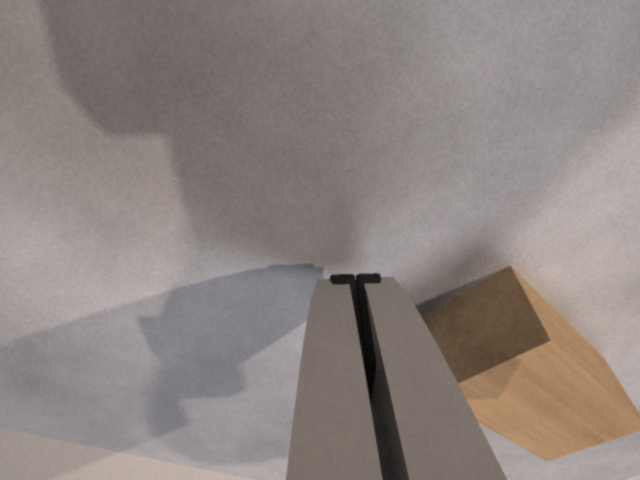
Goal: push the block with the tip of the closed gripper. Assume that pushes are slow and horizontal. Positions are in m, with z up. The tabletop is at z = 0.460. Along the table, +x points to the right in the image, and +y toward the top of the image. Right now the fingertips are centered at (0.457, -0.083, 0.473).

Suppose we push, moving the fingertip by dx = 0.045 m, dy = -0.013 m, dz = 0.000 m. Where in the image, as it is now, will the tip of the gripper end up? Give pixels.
(515, 326)

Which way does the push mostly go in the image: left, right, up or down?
right

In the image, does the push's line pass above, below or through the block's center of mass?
Above it

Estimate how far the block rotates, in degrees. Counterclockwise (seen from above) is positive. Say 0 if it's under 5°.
-15
